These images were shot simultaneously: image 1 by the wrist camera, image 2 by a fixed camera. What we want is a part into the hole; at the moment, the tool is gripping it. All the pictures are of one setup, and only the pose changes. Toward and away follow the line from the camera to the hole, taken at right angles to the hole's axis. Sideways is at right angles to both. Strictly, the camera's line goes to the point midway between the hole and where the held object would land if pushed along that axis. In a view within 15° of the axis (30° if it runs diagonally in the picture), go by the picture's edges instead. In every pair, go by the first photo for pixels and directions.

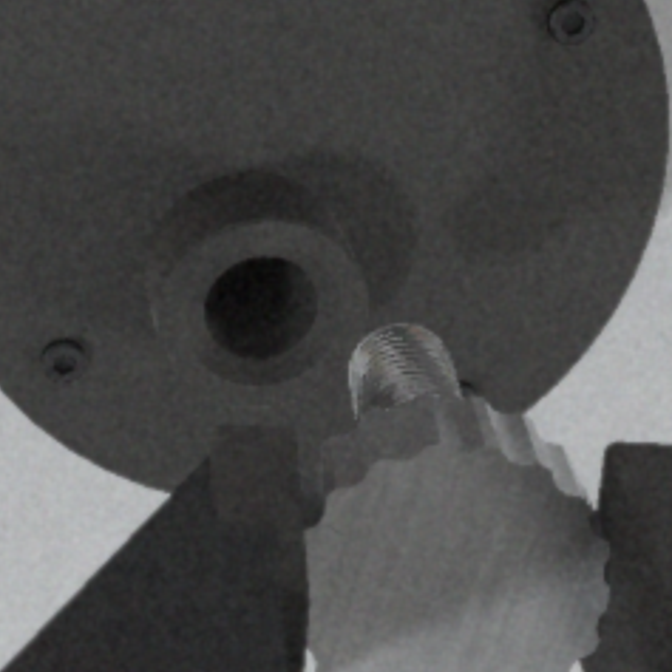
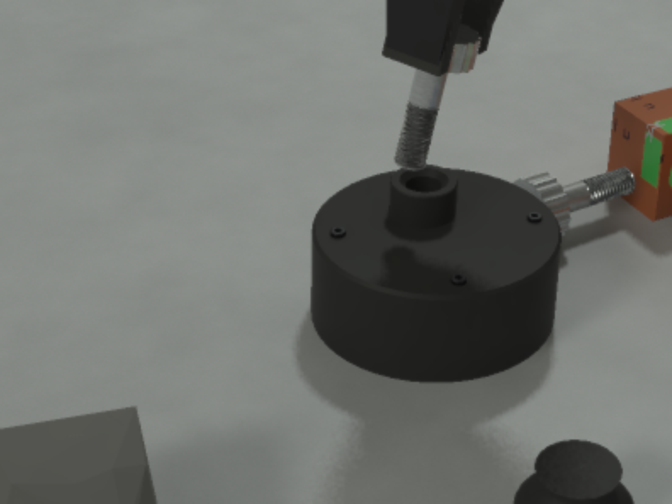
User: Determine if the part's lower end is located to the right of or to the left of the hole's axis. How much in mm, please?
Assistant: Right, 10.0 mm
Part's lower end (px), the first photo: (400, 368)
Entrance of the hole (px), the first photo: (264, 317)
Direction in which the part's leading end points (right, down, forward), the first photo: [-0.03, -0.38, 0.93]

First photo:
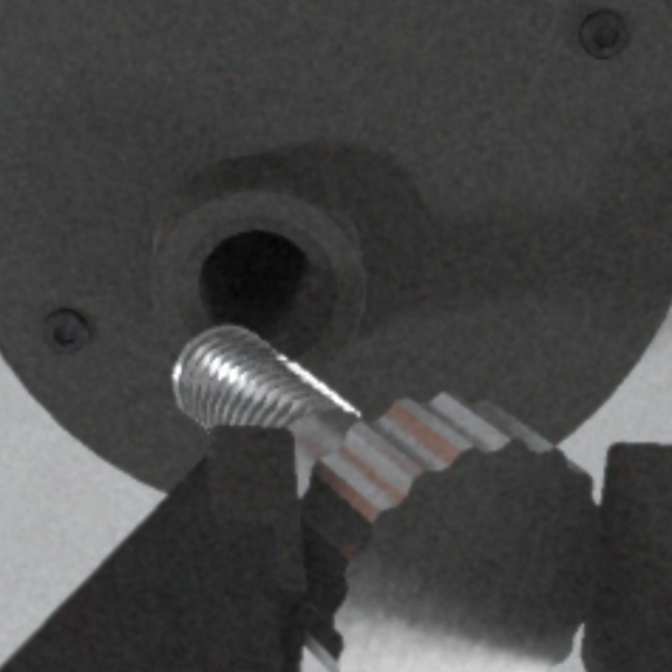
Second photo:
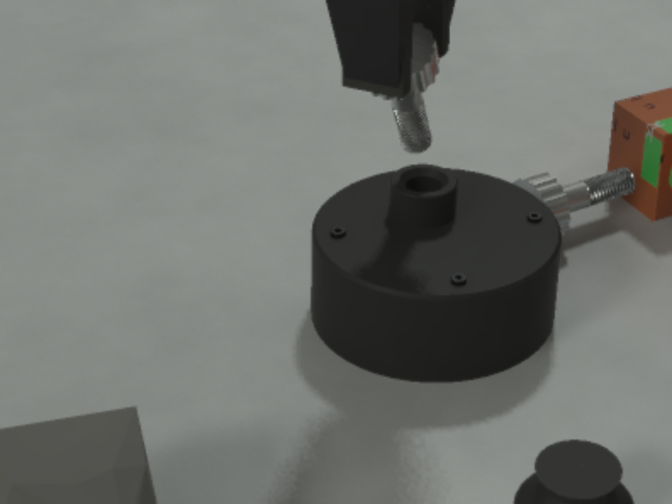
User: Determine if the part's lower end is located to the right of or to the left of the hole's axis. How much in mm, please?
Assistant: Left, 3.7 mm
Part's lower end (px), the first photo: (219, 372)
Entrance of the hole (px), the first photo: (257, 292)
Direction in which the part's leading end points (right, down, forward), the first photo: [-0.46, -0.36, 0.81]

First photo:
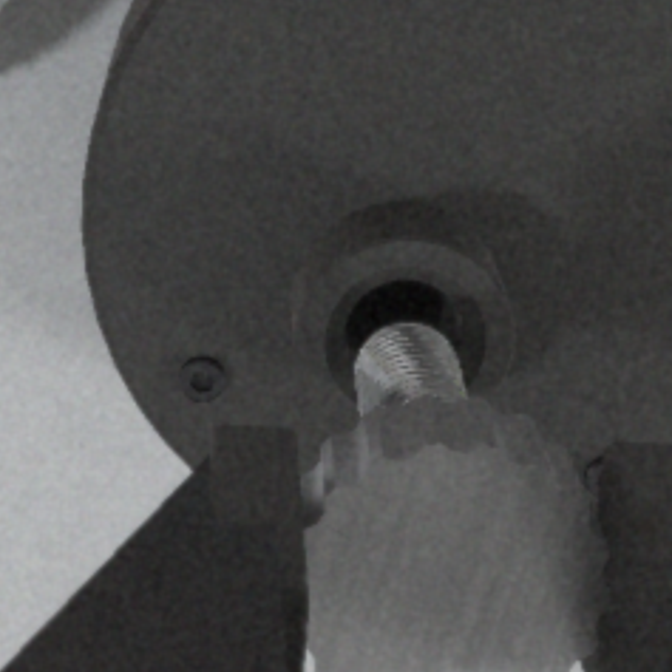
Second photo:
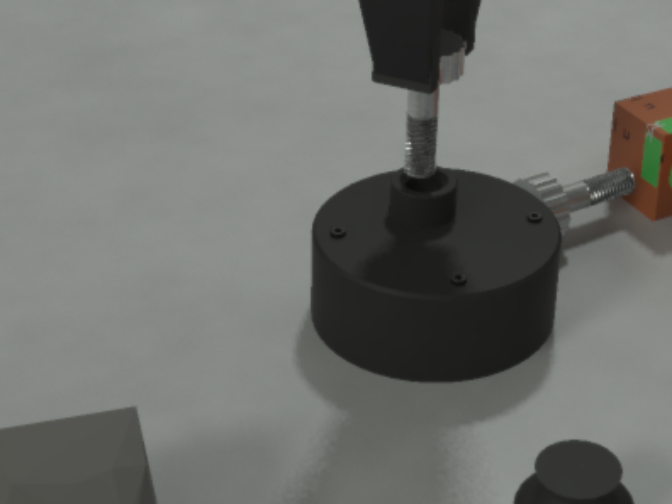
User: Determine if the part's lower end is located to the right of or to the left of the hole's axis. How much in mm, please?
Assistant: Left, 0.5 mm
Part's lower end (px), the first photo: (406, 368)
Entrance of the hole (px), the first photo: (405, 343)
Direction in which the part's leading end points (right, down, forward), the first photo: [-0.01, -0.38, 0.93]
